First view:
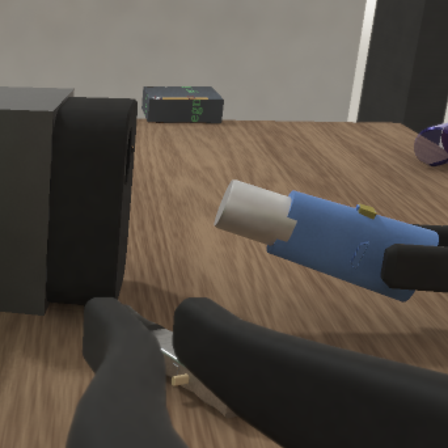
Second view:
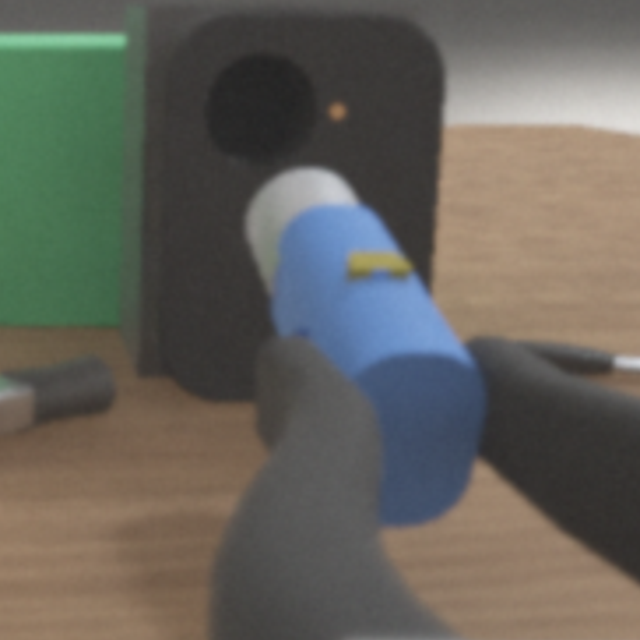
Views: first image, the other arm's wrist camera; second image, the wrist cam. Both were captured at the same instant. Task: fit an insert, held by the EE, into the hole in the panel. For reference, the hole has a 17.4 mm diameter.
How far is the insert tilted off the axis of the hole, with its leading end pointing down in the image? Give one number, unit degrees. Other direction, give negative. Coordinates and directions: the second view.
-16
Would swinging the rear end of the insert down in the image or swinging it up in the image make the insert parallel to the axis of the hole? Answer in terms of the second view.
up
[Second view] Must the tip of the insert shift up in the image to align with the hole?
yes
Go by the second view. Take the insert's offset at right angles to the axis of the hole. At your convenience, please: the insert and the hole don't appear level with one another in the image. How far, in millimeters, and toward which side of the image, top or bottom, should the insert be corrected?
Toward the top, 13 mm
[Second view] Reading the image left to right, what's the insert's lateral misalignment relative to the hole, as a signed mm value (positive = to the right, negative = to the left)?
+1 mm
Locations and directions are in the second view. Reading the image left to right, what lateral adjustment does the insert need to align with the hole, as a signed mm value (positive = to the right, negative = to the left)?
-1 mm
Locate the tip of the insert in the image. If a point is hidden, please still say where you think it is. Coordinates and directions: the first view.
(223, 203)
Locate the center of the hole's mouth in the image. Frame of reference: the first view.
(128, 157)
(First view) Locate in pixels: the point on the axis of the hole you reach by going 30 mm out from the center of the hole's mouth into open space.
(232, 162)
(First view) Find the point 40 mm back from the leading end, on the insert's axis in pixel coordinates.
(357, 247)
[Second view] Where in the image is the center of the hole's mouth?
(260, 111)
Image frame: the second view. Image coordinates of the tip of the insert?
(301, 219)
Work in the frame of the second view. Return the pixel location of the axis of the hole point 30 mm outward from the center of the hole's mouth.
(301, 127)
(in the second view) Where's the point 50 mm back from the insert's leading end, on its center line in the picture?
(389, 405)
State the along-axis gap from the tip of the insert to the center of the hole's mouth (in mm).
29 mm
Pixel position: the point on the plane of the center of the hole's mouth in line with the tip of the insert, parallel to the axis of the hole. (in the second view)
(263, 193)
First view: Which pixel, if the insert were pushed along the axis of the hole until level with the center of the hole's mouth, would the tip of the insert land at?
(125, 197)
